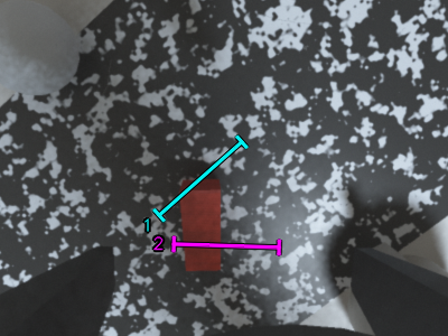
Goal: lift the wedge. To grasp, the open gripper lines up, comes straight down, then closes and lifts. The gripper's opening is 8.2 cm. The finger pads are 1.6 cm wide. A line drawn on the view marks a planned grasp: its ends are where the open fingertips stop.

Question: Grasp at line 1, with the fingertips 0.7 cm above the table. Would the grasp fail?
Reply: Yes.
